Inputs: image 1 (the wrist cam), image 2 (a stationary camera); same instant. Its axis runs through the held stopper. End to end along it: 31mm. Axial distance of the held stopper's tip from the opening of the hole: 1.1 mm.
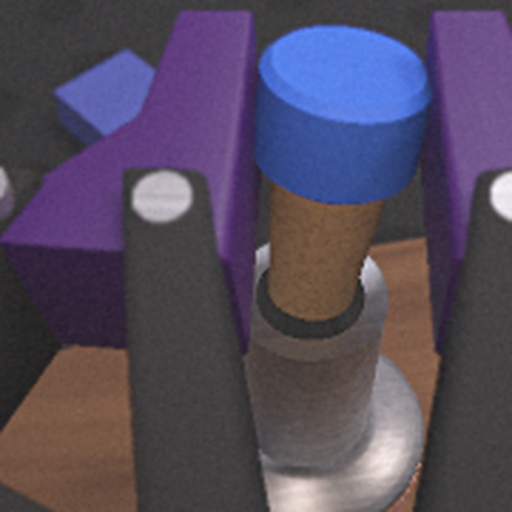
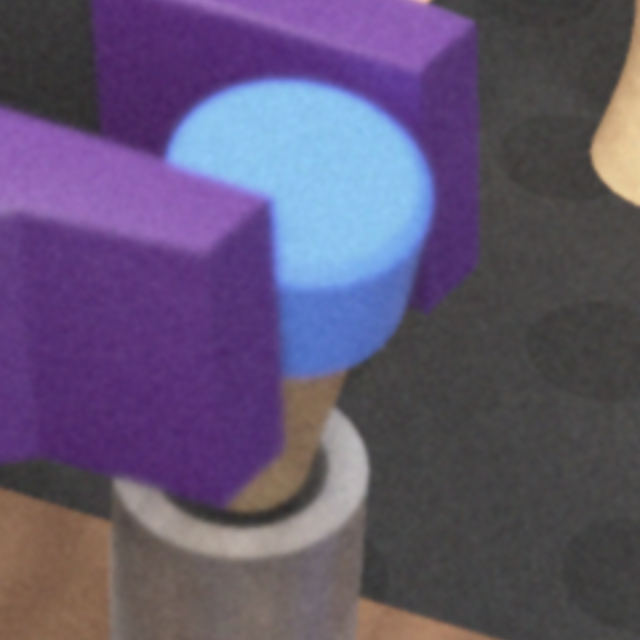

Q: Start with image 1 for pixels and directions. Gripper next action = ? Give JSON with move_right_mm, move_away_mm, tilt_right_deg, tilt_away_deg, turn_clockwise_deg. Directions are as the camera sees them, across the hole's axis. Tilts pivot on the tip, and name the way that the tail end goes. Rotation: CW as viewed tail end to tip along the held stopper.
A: {"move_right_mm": 0.0, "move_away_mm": 0.0, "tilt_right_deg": -5, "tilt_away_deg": -10, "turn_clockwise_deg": 0}
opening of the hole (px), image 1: [310, 294]
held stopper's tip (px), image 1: [310, 289]
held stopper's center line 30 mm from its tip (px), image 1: [348, 70]
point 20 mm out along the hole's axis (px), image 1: [316, 183]
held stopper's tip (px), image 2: [240, 452]
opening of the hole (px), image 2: [239, 463]
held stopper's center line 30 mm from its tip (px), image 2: [300, 179]
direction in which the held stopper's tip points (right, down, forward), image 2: [-0.12, 0.70, 0.71]
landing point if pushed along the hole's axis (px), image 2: [239, 464]
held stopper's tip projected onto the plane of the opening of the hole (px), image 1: [310, 294]
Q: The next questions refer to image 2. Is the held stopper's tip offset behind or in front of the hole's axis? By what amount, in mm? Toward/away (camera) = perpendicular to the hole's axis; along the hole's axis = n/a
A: 0.0 mm
